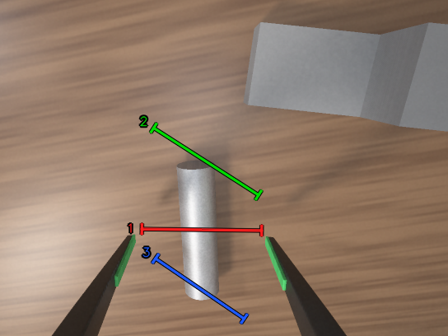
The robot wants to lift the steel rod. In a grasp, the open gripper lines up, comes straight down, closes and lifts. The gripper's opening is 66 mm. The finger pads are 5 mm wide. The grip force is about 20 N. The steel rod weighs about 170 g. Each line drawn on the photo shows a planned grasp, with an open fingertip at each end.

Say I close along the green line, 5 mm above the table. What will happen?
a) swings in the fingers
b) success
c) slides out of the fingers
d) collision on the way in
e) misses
c
